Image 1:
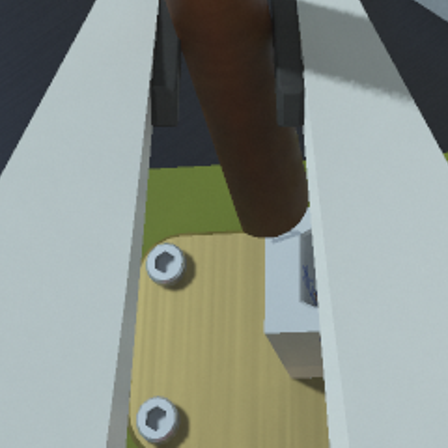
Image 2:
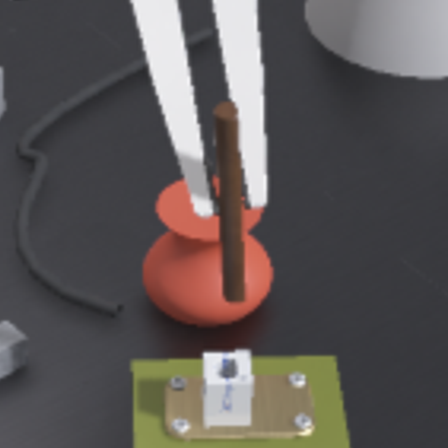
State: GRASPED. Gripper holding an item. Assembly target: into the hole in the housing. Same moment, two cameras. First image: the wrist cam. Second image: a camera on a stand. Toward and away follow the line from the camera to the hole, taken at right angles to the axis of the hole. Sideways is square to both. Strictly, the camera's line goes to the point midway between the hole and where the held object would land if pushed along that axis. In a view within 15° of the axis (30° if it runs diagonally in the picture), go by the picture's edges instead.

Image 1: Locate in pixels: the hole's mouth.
(325, 267)
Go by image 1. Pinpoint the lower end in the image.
(267, 196)
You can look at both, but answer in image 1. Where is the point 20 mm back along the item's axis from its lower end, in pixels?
(247, 128)
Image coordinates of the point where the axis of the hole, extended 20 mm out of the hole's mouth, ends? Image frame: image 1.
(302, 214)
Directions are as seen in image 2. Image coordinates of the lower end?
(236, 295)
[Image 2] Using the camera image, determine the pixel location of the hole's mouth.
(228, 367)
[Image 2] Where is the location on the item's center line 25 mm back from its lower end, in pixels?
(234, 241)
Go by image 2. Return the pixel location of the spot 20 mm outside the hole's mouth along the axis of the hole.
(229, 327)
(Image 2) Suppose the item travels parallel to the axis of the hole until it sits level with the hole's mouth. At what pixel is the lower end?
(233, 362)
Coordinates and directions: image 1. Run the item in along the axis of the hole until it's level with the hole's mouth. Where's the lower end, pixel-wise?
(310, 287)
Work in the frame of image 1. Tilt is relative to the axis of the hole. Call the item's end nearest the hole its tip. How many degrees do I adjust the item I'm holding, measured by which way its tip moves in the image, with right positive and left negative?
3.7°
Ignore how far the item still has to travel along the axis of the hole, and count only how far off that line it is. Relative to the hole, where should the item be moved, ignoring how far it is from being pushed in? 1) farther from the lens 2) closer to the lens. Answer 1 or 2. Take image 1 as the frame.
1
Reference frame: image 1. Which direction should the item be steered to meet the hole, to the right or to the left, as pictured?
It should be steered to the right.
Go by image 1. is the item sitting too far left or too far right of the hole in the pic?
too far left
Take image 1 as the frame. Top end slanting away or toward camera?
toward
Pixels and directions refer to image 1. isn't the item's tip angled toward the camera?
no
